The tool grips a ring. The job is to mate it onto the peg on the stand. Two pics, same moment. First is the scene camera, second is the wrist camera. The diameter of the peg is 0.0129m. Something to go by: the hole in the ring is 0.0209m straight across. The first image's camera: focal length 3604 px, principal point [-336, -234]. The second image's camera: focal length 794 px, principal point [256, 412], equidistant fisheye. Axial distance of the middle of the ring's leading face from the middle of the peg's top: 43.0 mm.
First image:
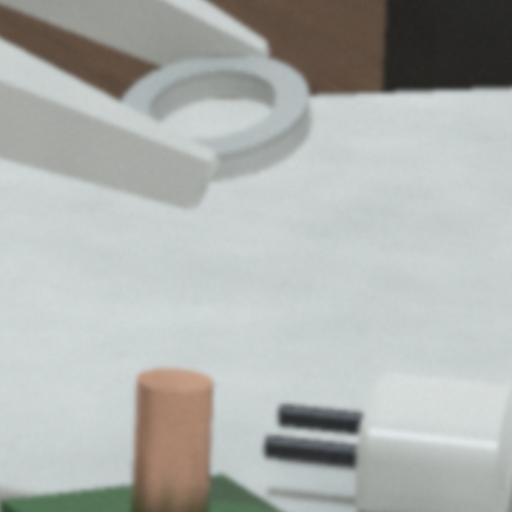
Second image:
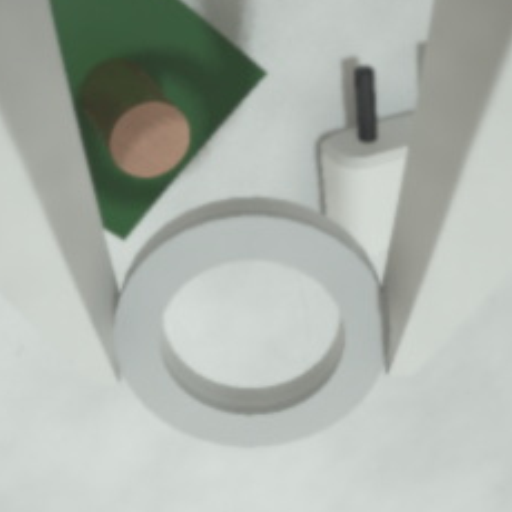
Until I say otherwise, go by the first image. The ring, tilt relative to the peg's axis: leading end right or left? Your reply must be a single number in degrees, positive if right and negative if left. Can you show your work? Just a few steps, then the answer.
Leading end at [217, 131]
10 mm back along its center line: [208, 79]
If it were straight, that would be at [219, 72]
The difference has a component of 10.8 px left
At about 6.18 px/mm, that's 10.8 / 6.18 = 1.7 mm
Its rear end leans asin(1.7 / 10) = 10° that way, so its leading end points right
So: 10
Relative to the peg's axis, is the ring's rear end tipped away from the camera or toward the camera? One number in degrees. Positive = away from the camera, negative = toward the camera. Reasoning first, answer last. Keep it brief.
If it were straight, the ring would be seen about 77° from end-on
It's seen about 59° from end-on
Its rear end leans 77 - 59 = 18° toward the camera, so its leading end points away from the camera
So: -18
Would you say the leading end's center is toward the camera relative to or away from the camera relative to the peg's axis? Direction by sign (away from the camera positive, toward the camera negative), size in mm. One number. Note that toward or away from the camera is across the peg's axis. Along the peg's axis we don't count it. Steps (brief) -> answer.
The first image: leading end at [217, 131], peg at [175, 379]
The second image: leading end at [251, 317], peg at [150, 140]
Let g be the gap along the axis, d the offset away from the first image's camera, and s the offset to the right in the first image
s ≈ 5.3 mm
In the first image it looks 40.6 mm out along the axis: 0.95 g + 0.3 d = 40.6
In the second image it looks -2.4 mm across the axis (right is positive): 0.98 d - 0.22 s = -2.4
Solving: g = 43.1 mm, d = -1.3 mm
So: -1.3
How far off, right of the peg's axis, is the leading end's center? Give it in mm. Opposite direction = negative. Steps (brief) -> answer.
Leading end at [217, 131], peg at [175, 379]
Gap along the axis ≈ 43.0 mm
Pushed straight on, it lands at [206, 384]
Its miss has a component of 32.0 px right
Scale that way ≈ 6.08 px/mm
Offset = 32.0 / 6.08 = 5.3 mm
So: 5.3
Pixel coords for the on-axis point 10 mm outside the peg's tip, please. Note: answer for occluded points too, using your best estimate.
[177, 321]
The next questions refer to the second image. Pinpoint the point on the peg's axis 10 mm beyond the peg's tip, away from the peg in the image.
[168, 164]
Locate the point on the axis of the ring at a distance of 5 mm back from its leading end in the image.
[252, 340]
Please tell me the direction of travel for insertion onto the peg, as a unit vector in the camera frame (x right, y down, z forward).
[-0.37, -0.64, 0.68]
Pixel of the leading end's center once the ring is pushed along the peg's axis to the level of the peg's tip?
[153, 170]
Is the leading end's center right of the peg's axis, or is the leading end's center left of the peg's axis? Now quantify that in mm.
Right, 0.1 mm
